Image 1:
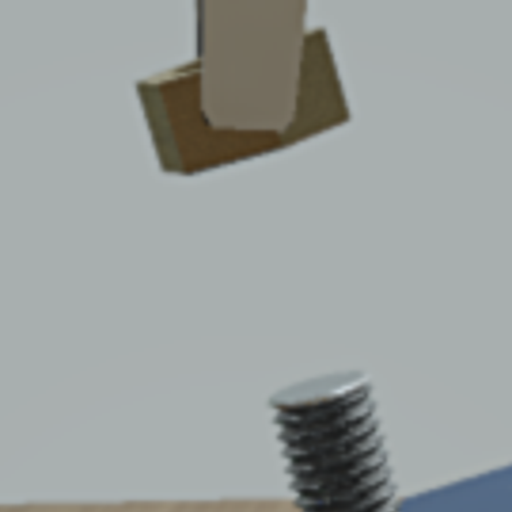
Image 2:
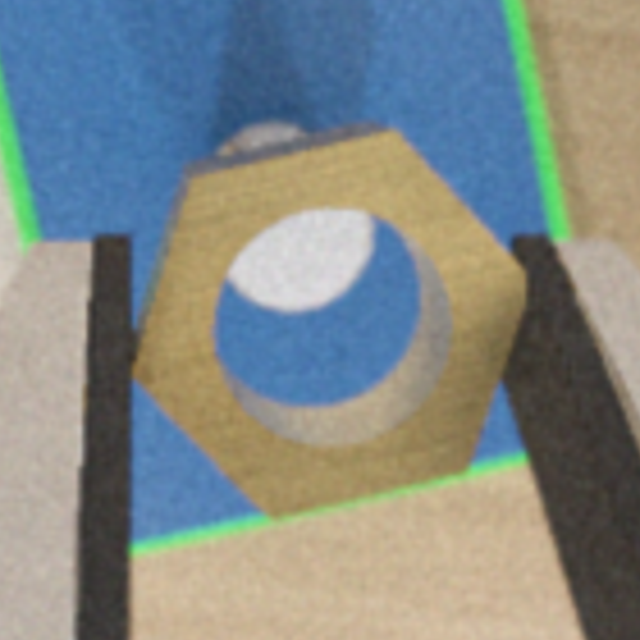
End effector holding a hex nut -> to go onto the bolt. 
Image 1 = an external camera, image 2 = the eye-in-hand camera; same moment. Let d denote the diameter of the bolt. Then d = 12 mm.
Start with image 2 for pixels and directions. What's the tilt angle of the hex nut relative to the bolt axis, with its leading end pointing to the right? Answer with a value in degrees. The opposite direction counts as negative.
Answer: -0.9
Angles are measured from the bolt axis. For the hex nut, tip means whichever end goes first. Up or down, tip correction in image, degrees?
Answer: Up 2.5°
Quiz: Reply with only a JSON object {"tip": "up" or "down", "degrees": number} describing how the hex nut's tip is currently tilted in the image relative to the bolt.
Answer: {"tip": "down", "degrees": 2.5}
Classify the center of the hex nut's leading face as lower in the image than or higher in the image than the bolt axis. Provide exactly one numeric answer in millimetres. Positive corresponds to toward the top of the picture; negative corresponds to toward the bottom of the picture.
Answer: 0.2
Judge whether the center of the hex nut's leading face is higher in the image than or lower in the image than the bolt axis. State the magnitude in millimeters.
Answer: Higher, 0.2 mm
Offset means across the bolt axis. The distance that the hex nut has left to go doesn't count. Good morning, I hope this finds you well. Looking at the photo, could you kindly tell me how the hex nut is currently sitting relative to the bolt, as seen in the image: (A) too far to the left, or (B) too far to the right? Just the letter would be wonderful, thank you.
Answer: A
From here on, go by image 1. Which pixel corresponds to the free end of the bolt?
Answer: [317, 386]
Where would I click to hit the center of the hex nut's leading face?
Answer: [256, 147]
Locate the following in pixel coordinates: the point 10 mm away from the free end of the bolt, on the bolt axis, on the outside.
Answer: [295, 298]
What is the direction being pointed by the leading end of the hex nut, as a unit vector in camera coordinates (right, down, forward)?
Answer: [0.29, 0.92, 0.25]
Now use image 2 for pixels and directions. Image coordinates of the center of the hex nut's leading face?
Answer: [313, 300]
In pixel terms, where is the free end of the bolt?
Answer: [292, 231]
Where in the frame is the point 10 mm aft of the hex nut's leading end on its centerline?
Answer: [333, 328]
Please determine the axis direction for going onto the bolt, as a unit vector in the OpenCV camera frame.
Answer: [0.00, -0.13, 0.99]
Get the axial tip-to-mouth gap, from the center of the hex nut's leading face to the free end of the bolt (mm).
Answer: 27.1 mm
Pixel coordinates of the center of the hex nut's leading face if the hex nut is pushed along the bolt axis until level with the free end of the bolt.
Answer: [279, 229]
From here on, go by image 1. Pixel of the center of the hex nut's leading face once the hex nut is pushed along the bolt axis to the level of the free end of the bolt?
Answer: [317, 388]
